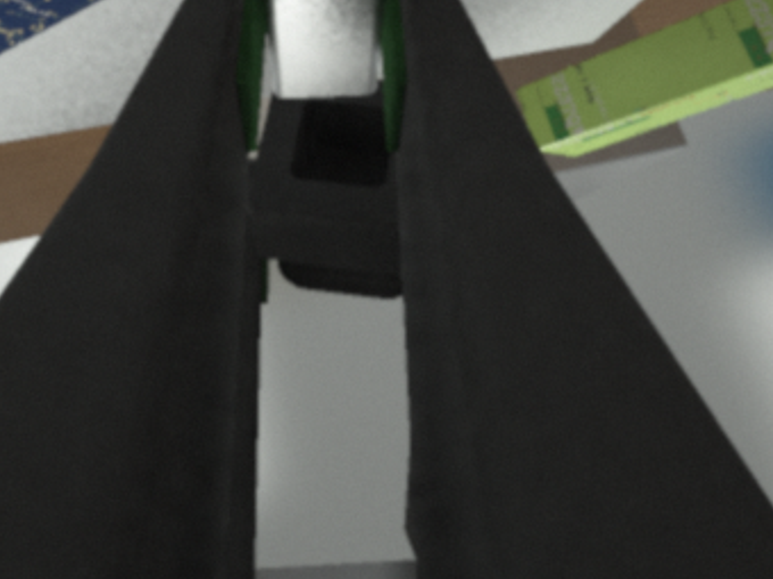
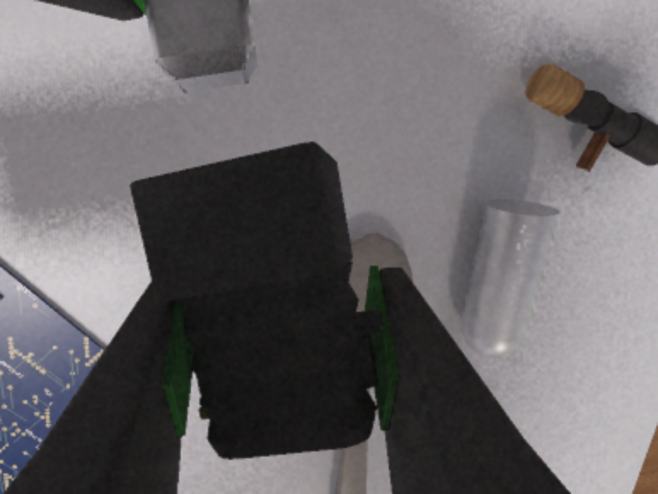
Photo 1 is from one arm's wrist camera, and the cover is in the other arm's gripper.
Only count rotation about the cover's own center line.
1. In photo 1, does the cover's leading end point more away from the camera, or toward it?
toward

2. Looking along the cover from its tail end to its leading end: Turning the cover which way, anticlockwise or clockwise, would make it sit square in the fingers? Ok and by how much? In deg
clockwise, 12°
